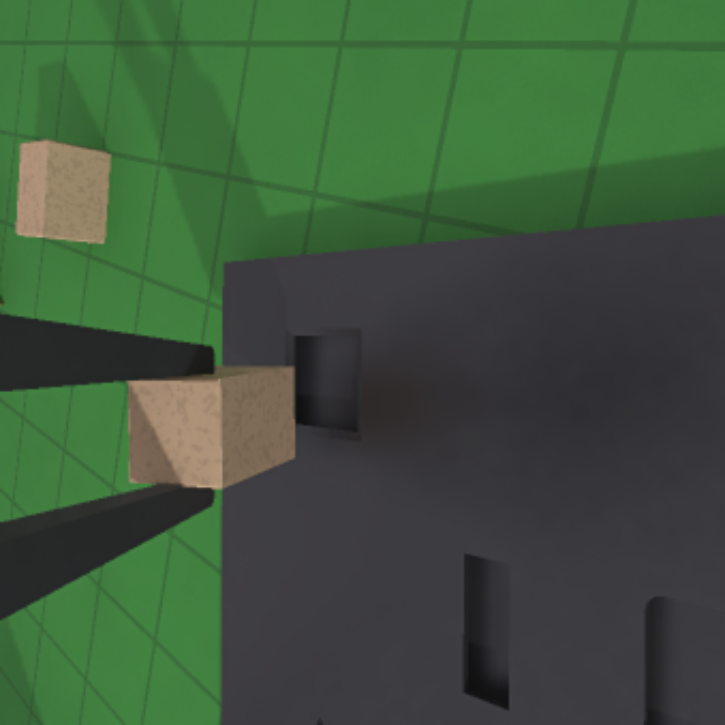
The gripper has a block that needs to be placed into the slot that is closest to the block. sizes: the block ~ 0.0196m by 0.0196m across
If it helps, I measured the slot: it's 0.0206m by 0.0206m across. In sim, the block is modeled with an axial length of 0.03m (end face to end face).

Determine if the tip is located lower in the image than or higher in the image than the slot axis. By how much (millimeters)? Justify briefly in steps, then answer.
Tip at (255, 410), slot at (321, 382)
Gap along the axis ≈ 10.8 mm
Pushed straight in, it lands at (292, 406)
Its miss has a component of 22.0 px down in the image
Scale that way ≈ 4.41 px/mm
Offset = 22.0 / 4.41 = 5.0 mm
Answer: Lower, 5.0 mm

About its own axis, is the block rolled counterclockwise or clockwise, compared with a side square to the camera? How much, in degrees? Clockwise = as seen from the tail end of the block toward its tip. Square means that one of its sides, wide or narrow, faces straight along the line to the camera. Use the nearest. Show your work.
Across its tip, its midline runs from (254, 369) to (256, 452)
Square to the camera, that would run from (245, 370) to (265, 451)
So it's rolled about 14° clockwise
Answer: Clockwise, 14 degrees

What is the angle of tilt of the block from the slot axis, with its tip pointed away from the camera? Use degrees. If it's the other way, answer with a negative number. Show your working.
If it were straight, the block would be seen about 52° from end-on
It's seen about 31° from end-on
Its tail end leans 52 - 31 = 21° toward the camera, so its tip points away from the camera
Answer: 21

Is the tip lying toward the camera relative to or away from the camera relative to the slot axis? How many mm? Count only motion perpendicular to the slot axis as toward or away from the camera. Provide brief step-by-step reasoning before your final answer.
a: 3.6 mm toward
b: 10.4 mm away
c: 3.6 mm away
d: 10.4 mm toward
Tip at (255, 410), slot at (321, 382)
Gap along the axis ≈ 10.8 mm
Pushed straight in, it lands at (292, 406)
Its miss has a component of 31.3 px away from the camera
Scale that way ≈ 3.01 px/mm
Offset = 31.3 / 3.01 = 10.4 mm
Answer: b

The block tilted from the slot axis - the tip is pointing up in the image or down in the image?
Up

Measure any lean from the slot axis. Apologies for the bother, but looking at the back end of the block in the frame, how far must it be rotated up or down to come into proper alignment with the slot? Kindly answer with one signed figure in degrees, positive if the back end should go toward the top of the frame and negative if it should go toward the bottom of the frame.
+4°

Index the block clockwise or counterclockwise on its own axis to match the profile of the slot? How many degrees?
0 degrees
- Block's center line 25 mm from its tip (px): (187, 428)
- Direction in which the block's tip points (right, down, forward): [0.30, -0.02, 0.95]
